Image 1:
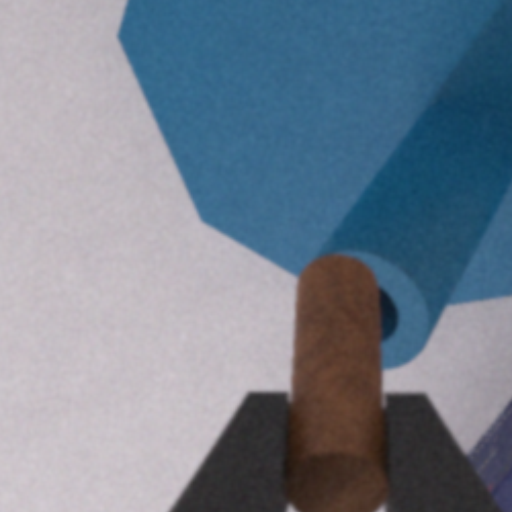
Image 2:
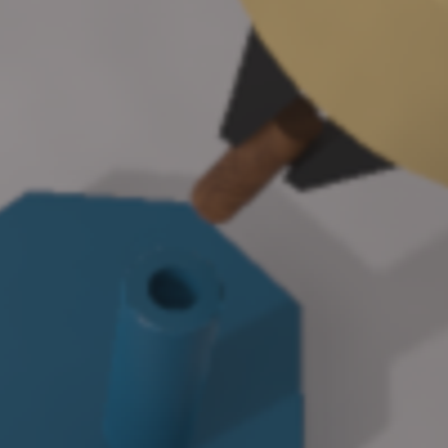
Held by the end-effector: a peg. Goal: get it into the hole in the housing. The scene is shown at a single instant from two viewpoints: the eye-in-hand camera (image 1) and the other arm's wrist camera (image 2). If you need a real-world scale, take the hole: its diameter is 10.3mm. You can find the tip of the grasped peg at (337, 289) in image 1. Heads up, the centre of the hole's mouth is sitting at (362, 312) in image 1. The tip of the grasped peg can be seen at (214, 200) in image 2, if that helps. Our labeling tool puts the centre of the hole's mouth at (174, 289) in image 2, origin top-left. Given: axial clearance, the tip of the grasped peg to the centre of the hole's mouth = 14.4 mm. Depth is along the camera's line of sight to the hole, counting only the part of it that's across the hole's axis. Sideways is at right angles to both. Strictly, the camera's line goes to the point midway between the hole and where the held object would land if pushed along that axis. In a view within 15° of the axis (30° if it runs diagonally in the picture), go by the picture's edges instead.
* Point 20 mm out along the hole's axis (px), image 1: (309, 396)
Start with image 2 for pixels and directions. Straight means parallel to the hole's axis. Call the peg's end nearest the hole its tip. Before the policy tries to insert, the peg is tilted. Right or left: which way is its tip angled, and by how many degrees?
Left, 19 degrees
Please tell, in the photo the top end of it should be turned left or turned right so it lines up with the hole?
left
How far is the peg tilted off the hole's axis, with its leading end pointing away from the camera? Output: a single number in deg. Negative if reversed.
6
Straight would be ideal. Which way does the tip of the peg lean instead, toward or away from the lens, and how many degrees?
Away from the lens, 6°
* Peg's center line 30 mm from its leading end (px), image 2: (284, 128)
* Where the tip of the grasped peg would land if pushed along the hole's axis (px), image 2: (206, 244)
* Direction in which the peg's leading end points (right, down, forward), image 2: [-0.25, 0.40, 0.88]
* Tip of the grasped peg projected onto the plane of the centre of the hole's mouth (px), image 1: (375, 233)
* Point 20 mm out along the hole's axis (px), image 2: (184, 228)
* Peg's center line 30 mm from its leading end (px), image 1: (336, 456)
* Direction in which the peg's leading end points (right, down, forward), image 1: [-0.02, -0.62, 0.79]
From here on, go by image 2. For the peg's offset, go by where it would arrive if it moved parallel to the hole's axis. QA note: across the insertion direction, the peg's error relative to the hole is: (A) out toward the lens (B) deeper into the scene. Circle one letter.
B
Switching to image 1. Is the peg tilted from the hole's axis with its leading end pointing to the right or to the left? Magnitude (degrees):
Left, 18°
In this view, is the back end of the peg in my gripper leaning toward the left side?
No
